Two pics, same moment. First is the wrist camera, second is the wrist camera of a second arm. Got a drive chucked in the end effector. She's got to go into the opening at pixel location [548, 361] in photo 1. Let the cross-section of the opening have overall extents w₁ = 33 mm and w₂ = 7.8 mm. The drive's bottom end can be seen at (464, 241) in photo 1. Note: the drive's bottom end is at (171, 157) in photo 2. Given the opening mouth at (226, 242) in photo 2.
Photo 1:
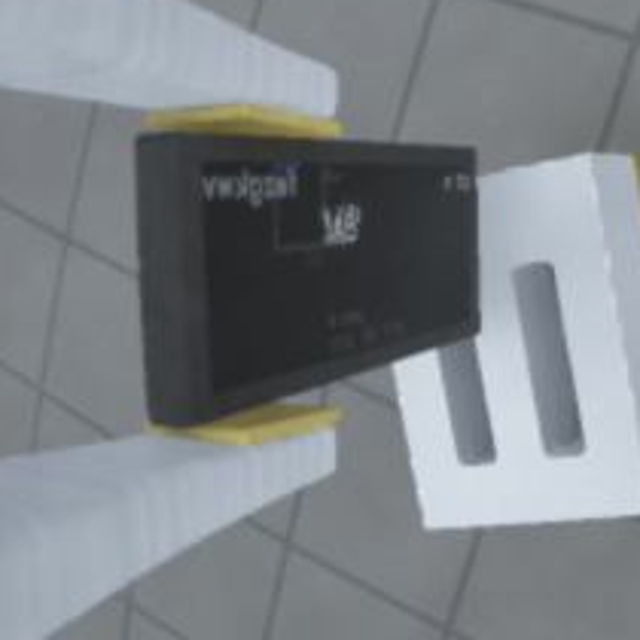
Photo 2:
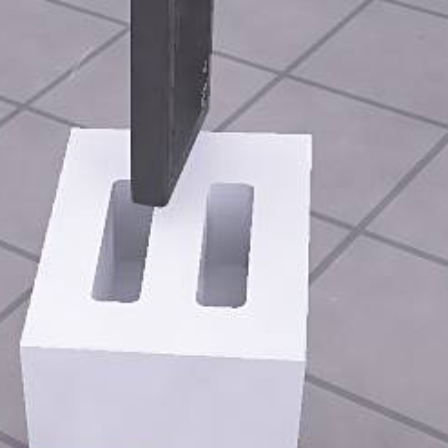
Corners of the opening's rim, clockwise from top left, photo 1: (509, 266), (552, 259), (587, 455), (544, 459)
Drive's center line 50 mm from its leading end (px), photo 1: (294, 263)
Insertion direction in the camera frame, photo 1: [0.34, -0.06, 0.94]
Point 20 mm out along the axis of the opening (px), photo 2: (230, 136)
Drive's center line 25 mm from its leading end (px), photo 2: (174, 27)
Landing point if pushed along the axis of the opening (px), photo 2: (171, 162)
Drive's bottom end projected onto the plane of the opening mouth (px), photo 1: (467, 240)
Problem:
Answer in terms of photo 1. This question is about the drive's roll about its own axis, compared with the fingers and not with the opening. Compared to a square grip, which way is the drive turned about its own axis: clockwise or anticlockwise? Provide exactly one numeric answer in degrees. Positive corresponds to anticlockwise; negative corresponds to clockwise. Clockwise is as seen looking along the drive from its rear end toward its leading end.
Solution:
0.0
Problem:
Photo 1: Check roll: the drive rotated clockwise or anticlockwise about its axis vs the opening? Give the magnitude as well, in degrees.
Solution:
Clockwise, 9.6°
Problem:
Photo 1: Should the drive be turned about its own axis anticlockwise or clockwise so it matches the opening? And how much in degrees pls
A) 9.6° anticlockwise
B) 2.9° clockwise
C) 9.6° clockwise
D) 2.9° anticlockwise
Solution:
A
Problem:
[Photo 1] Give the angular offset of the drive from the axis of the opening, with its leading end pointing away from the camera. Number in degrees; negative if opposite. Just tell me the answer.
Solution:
0.7
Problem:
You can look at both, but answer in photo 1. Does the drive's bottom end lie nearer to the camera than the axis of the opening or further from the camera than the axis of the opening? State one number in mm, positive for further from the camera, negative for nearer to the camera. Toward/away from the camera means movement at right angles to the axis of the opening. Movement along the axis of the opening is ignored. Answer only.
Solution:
8.5
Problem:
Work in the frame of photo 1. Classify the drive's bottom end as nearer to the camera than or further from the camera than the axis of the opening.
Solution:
Further
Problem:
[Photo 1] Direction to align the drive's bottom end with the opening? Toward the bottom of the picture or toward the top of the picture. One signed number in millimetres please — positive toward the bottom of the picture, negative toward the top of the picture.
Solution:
22.9
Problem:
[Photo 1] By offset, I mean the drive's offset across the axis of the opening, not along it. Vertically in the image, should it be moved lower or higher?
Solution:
Lower
